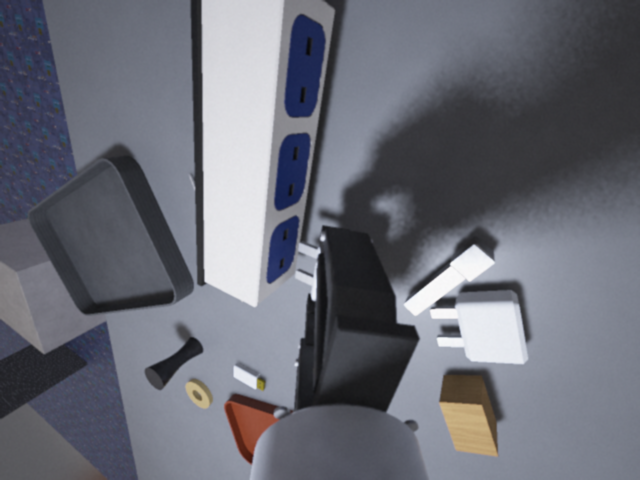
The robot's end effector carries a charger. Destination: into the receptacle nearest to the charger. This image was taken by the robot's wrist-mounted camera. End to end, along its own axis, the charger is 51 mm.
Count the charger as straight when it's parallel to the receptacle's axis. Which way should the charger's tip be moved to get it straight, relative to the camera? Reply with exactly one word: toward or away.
toward
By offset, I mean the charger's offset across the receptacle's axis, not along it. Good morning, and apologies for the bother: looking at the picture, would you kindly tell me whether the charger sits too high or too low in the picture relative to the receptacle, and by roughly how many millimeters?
Too low, by 2.7 mm
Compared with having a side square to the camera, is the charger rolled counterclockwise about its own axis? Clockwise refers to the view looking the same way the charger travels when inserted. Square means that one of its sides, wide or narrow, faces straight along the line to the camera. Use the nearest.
yes
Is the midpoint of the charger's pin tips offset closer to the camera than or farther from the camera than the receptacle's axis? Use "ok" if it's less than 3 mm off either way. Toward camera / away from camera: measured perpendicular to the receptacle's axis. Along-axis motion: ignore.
farther
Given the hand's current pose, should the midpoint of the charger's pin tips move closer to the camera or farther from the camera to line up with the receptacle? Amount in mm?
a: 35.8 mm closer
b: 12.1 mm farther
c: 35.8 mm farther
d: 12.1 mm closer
d
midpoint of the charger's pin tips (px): (298, 259)
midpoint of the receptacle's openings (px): (283, 249)
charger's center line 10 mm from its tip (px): (310, 264)
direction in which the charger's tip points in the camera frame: [-0.85, -0.33, 0.41]
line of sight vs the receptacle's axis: 64°
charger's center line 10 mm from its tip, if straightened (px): (310, 264)
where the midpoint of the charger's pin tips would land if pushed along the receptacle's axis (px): (289, 255)
